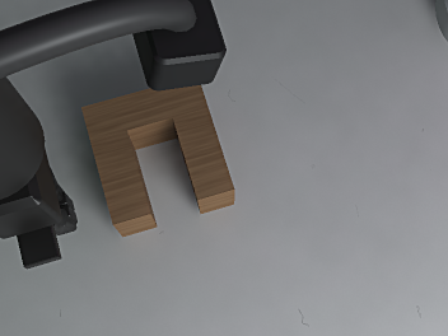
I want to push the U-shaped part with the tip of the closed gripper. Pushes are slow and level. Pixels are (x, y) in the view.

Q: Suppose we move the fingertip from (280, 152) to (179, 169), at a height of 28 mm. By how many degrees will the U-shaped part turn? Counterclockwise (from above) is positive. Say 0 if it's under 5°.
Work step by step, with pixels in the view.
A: In the view, it goes mostly left.
The center of mass is at (158, 151). Projected to the push's height, it's at (155, 144).
The push's line passes below the center of mass.
Pushing left, below the center of mass, turns it clockwise.
Answer: -16
